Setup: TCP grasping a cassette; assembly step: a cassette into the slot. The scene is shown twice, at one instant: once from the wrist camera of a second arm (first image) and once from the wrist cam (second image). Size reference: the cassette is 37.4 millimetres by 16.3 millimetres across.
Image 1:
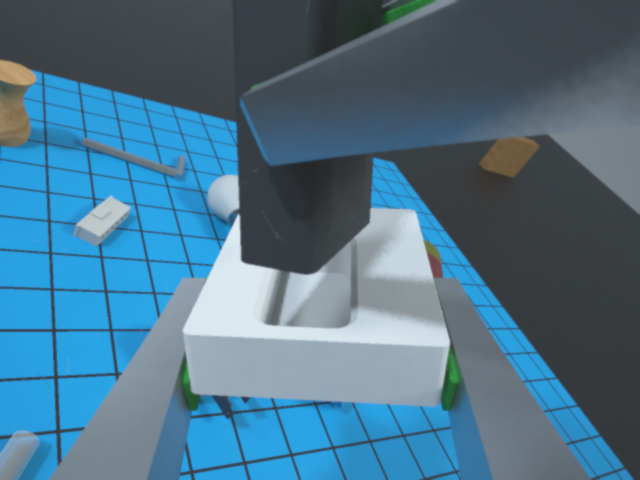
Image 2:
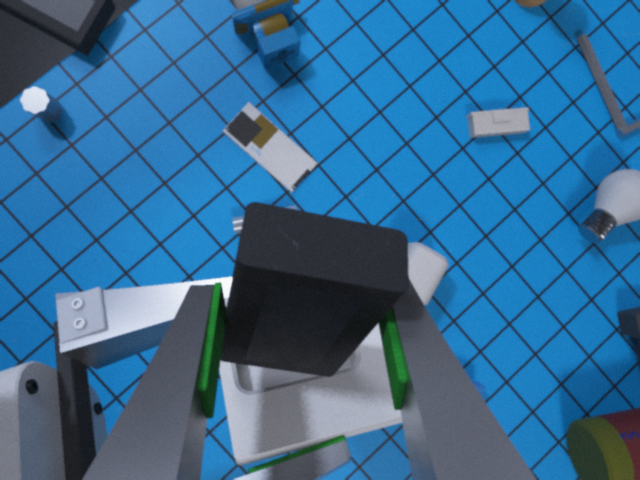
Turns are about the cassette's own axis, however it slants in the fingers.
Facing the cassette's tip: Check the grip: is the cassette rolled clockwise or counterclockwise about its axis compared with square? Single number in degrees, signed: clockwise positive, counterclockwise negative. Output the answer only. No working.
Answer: -6.9
